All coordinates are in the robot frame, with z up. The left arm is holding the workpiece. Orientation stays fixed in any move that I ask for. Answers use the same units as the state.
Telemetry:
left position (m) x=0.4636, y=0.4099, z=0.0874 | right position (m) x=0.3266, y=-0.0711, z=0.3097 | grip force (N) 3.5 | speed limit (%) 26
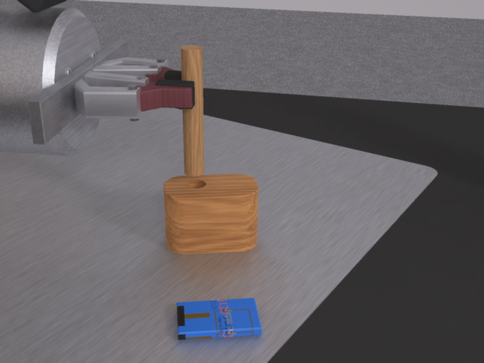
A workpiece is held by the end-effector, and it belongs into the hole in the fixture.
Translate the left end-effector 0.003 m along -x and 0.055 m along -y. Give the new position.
x=0.4606, y=0.3549, z=0.0874
